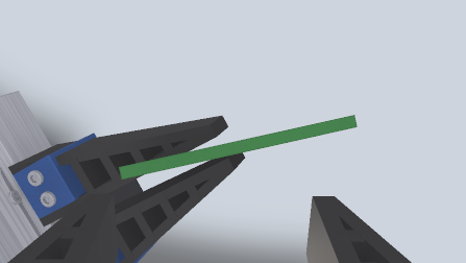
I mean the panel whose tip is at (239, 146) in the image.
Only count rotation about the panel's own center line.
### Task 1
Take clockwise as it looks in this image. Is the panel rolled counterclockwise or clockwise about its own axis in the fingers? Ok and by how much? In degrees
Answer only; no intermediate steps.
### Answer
clockwise, 16.5°
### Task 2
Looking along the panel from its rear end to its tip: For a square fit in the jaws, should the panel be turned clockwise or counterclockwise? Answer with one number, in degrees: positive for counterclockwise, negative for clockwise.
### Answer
-16.5
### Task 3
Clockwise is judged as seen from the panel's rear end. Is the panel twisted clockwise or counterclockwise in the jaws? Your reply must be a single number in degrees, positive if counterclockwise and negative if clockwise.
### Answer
16.5
